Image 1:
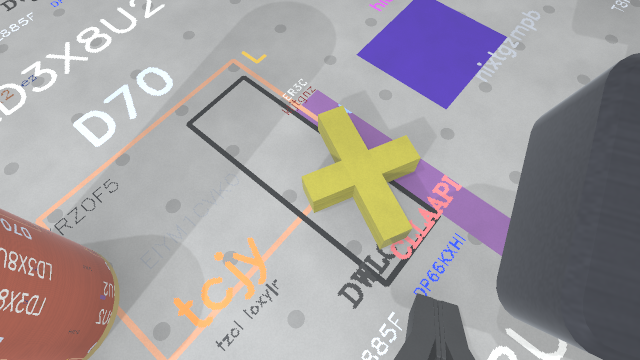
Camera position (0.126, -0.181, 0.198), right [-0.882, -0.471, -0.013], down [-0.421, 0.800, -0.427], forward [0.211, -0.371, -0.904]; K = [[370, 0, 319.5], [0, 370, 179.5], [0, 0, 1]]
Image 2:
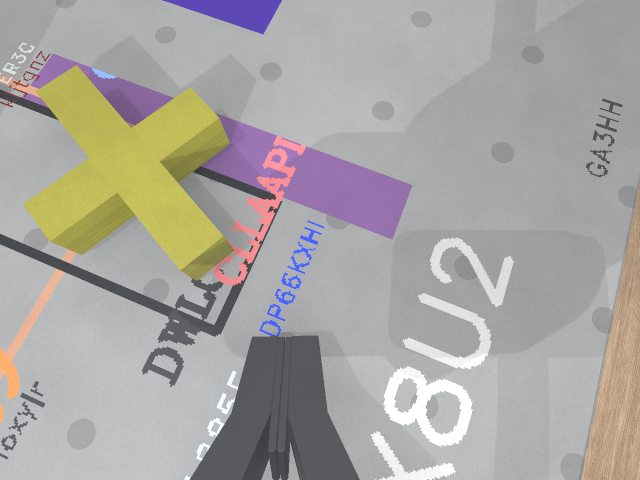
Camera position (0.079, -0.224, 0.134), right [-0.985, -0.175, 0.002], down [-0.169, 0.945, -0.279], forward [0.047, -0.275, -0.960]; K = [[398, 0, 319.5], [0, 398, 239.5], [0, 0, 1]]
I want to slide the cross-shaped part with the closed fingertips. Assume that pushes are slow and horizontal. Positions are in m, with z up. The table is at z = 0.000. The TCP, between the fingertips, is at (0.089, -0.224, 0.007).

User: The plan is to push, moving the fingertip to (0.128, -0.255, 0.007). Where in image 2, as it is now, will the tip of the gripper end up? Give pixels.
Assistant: (189, 233)

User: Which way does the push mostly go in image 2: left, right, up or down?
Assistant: up

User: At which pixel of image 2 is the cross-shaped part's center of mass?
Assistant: (135, 171)

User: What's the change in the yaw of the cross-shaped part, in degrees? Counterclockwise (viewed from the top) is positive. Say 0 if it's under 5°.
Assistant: 0

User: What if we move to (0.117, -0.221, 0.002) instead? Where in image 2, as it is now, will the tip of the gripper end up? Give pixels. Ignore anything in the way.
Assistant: (201, 343)

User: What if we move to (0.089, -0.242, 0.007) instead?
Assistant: (298, 291)

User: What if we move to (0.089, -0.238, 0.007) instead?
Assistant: (294, 304)
